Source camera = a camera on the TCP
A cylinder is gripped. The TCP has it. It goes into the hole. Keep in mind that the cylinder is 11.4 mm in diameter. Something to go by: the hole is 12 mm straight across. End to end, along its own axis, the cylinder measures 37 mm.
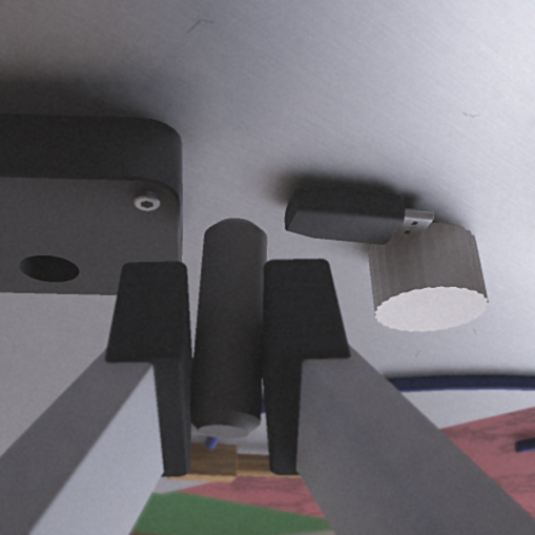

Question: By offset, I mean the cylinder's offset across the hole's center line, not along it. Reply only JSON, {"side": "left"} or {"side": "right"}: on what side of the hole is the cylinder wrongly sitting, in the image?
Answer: {"side": "right"}
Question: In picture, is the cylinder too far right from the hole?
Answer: Yes
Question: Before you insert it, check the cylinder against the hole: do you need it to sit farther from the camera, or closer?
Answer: Farther
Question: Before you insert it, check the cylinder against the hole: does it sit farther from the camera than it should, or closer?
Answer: Closer
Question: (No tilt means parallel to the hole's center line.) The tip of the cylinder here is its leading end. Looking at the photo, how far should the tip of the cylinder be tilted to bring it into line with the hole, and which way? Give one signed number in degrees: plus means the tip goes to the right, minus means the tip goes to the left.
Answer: -3.3°
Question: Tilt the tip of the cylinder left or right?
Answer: Left
